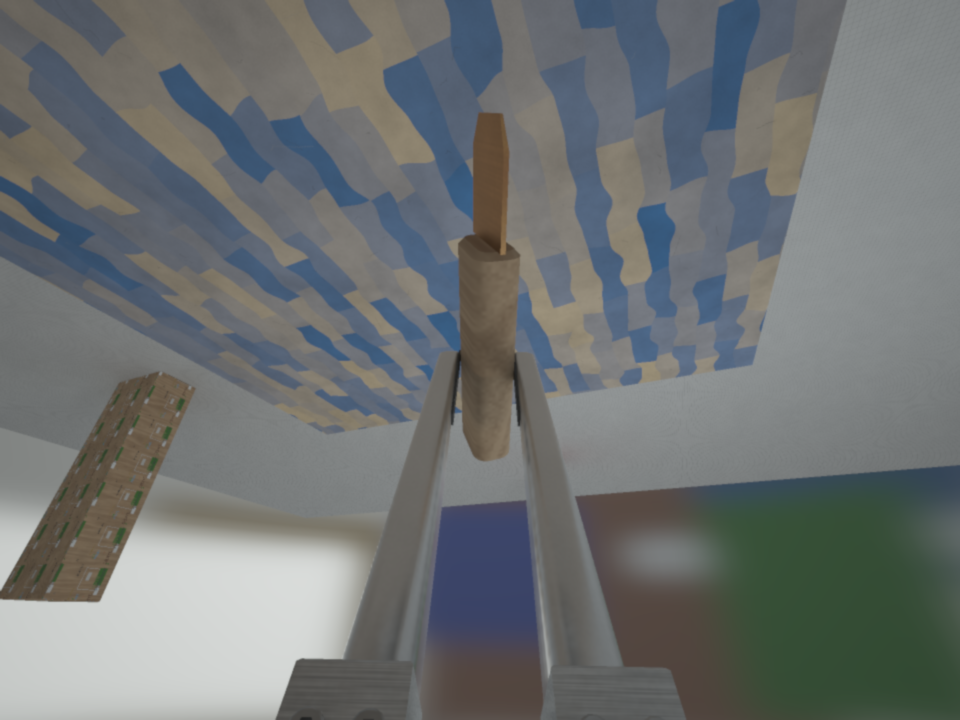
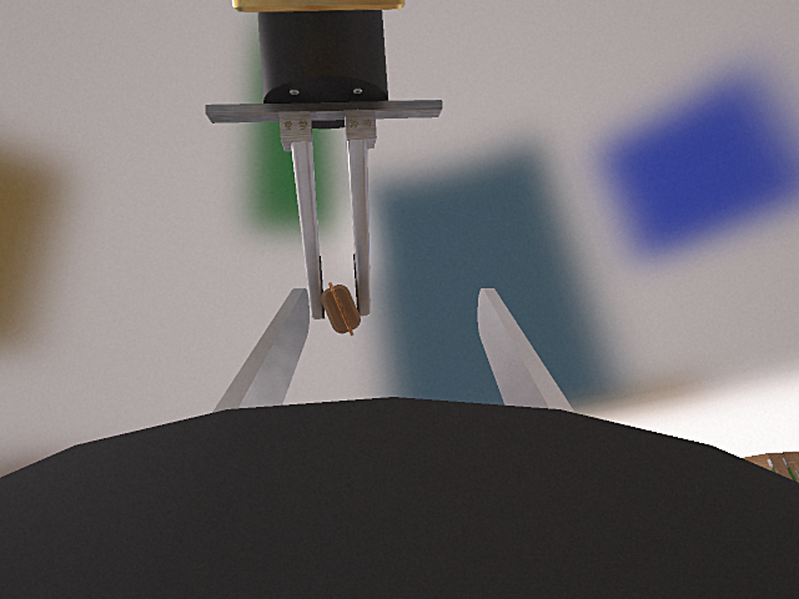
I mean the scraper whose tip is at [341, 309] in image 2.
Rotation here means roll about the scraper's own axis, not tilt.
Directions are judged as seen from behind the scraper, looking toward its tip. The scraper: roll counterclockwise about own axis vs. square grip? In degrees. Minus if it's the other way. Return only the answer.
-19.4
